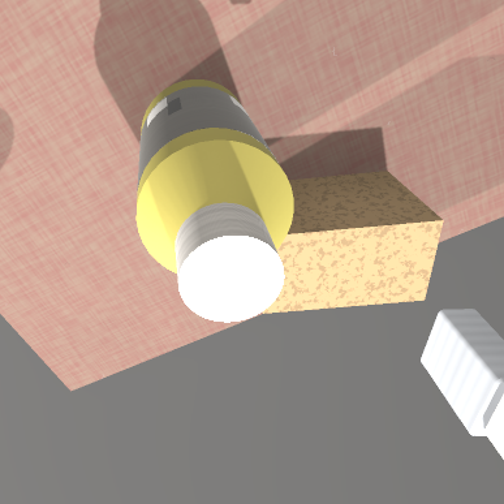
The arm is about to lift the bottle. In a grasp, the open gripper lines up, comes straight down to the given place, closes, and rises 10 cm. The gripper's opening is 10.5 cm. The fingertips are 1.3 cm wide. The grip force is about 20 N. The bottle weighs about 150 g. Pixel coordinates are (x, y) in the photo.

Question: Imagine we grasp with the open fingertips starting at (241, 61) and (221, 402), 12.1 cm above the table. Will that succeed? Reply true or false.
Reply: true
